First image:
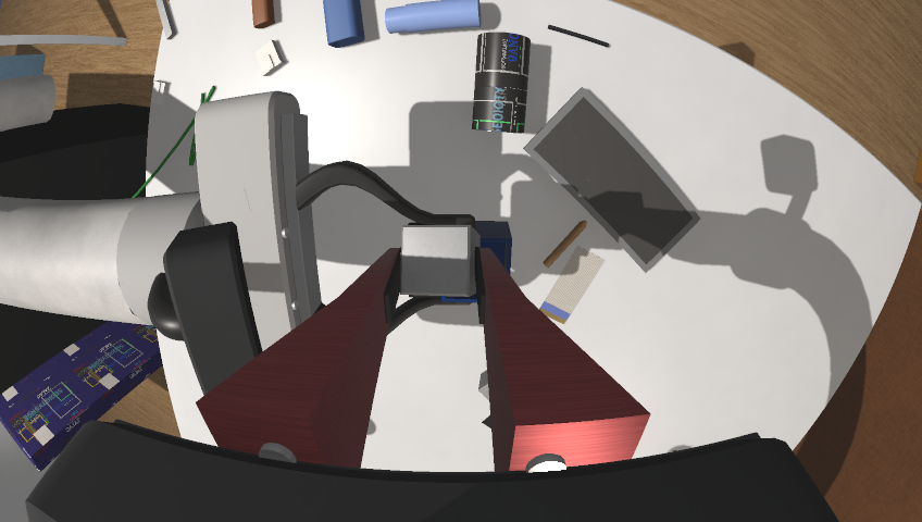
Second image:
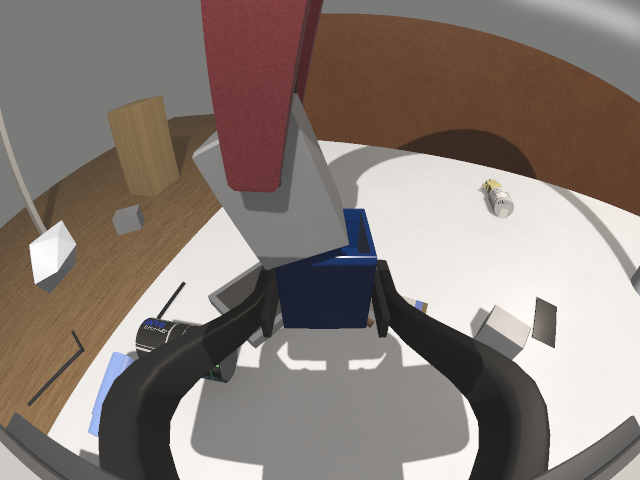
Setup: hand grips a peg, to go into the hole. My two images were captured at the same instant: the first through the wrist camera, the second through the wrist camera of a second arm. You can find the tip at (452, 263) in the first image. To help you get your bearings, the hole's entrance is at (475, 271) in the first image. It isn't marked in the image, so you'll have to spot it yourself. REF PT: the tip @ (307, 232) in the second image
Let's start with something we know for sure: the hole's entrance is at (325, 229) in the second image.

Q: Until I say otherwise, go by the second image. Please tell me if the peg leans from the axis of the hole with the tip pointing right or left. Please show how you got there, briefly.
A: Tip at (307, 232)
10 mm back along its center line: (292, 204)
If it were straight, that would be at (305, 200)
The difference has a component of 13.4 px left
At about 3.83 px/mm, that's 13.4 / 3.83 = 3.5 mm
Its back end leans asin(3.5 / 10) = 20° that way, so its tip points right
Answer: right
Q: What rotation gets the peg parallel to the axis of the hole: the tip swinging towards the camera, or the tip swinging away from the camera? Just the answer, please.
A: towards
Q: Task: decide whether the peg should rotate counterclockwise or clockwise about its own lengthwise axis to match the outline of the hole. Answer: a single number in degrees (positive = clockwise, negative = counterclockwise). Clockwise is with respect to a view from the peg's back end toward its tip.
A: 1
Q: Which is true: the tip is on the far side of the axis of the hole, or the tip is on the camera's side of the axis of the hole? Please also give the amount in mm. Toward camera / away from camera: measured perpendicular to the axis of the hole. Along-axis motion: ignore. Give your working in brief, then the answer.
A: The second image: tip at (307, 232), hole at (325, 229)
The first image: tip at (452, 263), hole at (475, 271)
Let g be the gap along the axis, d the offset away from the second image's camera, and s the offset to the right in the second image
s ≈ -5.3 mm
In the second image it looks -1.1 mm out along the axis: 0.85 g + 0.53 d + 0.02 s = -1.1
In the first image it looks -9.7 mm across the axis (right is positive): 1.0 d + 0.08 s = -9.7
Solving: g = 4.6 mm, d = -9.3 mm
Answer: camera's side, 9.3 mm
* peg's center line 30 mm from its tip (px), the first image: (437, 260)
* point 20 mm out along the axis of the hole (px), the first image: (474, 290)
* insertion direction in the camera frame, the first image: [0.07, -0.33, 0.94]
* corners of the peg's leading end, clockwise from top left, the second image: (277, 223), (339, 201), (346, 245), (270, 269)
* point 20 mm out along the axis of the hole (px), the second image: (325, 168)
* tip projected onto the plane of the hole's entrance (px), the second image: (307, 246)
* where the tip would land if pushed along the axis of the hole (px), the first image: (453, 259)
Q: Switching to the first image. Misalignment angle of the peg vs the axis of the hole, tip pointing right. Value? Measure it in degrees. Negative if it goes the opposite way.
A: 8
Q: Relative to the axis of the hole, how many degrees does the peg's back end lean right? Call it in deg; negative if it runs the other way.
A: -8
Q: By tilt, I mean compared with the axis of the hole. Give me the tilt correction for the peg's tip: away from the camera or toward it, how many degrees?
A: Toward the camera, 20°
